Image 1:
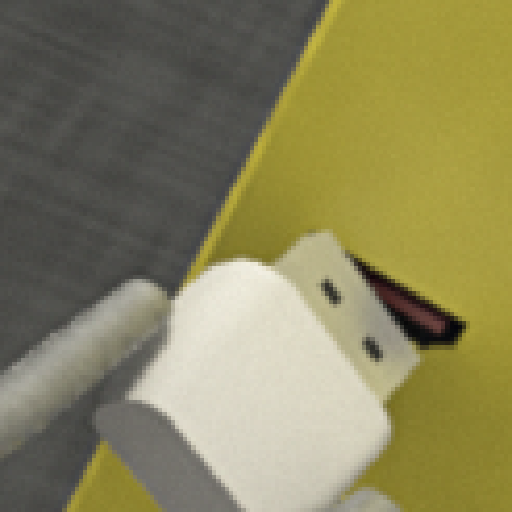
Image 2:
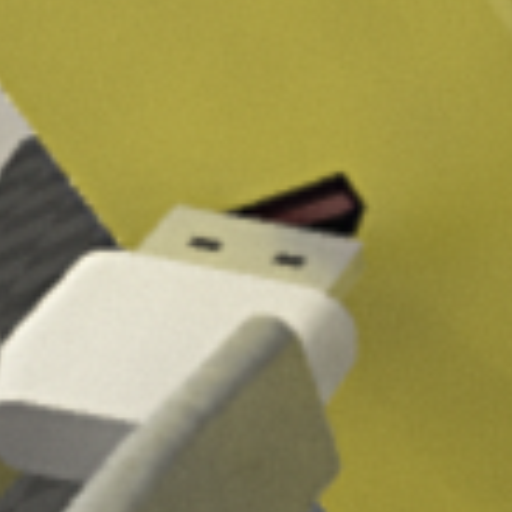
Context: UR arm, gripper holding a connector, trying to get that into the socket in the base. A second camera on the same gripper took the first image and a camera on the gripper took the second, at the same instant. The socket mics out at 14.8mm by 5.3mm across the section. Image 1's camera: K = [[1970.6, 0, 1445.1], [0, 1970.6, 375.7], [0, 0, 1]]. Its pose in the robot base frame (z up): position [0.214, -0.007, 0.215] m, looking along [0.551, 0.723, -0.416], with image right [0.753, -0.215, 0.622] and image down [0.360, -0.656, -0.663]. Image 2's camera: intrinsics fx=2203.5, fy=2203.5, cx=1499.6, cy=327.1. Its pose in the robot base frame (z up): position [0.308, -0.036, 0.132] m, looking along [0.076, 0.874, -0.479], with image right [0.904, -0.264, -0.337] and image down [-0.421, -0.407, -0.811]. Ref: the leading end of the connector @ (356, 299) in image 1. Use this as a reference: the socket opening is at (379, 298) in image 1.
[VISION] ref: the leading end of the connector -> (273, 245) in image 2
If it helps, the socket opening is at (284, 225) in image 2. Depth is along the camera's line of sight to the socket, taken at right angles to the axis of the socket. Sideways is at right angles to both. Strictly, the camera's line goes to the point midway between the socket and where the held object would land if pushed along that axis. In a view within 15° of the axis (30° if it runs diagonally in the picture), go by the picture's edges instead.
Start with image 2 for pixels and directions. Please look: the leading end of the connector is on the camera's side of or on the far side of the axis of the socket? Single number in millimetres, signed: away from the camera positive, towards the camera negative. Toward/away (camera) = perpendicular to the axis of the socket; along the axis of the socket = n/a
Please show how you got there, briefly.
Image 2: leading end at (273, 245), socket at (284, 225)
Image 1: leading end at (356, 299), socket at (379, 298)
Let g be the gap along the axis, d the offset away from image 2's camera, and s the offset downward in image 2
s ≈ 0.5 mm
In image 2 it looks 1.7 mm out along the axis: 0.65 g + 0.76 d = 1.7
In image 1 it looks -1.2 mm across the axis (down is positive): -0.86 d + 0.52 s = -1.2
Solving: g = 0.6 mm, d = 1.7 mm
Answer: 1.7
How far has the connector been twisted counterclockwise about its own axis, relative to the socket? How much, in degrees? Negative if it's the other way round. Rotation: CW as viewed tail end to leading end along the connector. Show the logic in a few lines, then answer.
Across its leading end, its midline runs from (180, 226) to (365, 263)
Matched to the socket, that would run from (200, 270) to (347, 219)
So it's rolled about 35° clockwise
Answer: -35
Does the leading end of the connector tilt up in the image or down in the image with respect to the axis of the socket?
Up
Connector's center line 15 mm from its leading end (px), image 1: (261, 398)
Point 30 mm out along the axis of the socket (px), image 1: (188, 487)
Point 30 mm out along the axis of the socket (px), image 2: (65, 436)
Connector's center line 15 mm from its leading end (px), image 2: (184, 357)
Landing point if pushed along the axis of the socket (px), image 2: (276, 241)
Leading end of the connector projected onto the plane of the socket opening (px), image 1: (359, 297)
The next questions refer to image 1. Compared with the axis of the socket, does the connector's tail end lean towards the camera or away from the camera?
Away
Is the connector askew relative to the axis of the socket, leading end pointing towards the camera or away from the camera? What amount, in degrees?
5° towards
